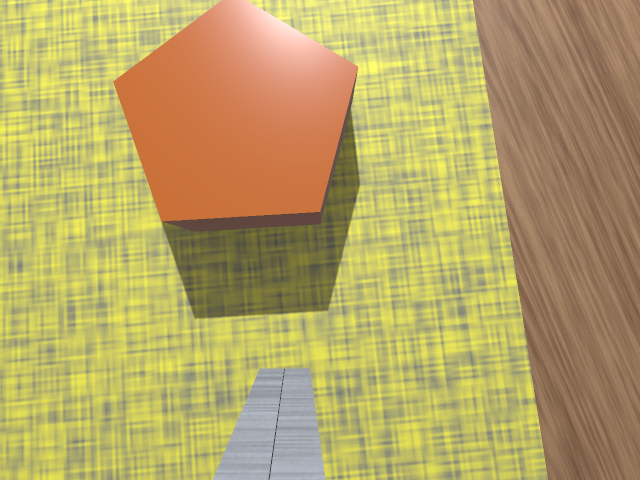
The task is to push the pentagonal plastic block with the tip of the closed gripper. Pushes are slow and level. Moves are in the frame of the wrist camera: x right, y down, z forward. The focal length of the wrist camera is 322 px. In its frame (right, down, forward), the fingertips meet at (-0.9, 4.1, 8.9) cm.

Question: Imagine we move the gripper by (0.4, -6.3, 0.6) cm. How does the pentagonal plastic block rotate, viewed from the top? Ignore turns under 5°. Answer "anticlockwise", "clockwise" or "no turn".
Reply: anticlockwise

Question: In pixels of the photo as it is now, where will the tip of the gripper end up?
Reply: (300, 164)

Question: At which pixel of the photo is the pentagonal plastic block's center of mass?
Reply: (246, 130)
